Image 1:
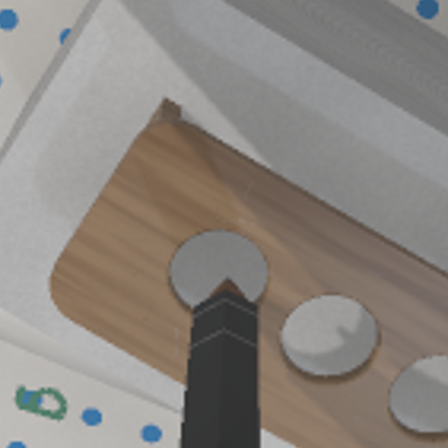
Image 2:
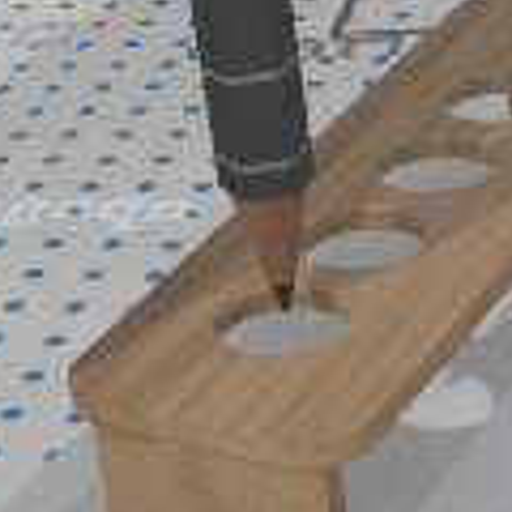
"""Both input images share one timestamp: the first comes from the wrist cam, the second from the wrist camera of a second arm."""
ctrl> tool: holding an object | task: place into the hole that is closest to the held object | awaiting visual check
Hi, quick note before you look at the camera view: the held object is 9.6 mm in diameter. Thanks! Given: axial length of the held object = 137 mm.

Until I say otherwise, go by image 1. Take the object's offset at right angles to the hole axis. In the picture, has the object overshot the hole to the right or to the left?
It has overshot to the right.

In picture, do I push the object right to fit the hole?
No

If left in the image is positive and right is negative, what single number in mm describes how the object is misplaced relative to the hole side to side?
-1 mm
